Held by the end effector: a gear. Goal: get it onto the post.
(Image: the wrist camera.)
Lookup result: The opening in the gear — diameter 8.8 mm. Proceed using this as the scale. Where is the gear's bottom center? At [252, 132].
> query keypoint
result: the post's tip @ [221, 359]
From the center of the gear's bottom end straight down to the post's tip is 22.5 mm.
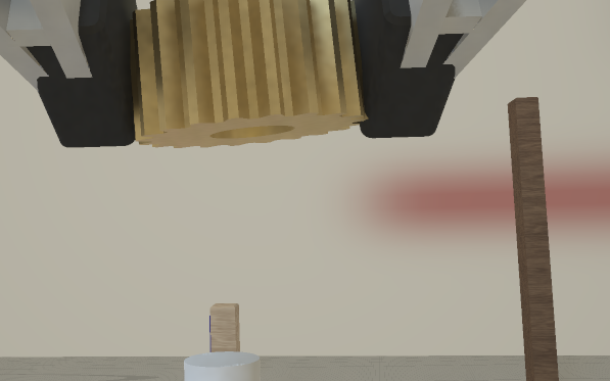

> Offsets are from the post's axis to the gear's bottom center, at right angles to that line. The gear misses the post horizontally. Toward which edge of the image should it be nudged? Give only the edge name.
left
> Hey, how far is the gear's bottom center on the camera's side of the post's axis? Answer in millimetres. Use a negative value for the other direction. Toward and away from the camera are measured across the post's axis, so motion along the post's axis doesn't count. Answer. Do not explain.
0.0
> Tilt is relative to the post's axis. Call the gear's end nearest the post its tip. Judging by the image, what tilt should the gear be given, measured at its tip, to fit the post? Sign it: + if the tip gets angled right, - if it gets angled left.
-3.7°
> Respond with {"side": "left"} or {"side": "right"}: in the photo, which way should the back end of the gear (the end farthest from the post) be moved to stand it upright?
{"side": "right"}
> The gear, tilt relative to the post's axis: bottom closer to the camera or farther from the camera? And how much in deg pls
2.5° closer
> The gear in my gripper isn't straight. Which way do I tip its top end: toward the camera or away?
Toward the camera.
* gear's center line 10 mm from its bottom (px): [243, 37]
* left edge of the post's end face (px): [184, 360]
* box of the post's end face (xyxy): [184, 351, 259, 367]
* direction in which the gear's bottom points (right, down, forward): [0.10, 0.98, -0.16]
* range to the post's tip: 8.4 cm
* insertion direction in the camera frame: [0.03, 0.99, -0.12]
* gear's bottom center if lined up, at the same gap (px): [216, 133]
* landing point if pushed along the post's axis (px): [259, 357]
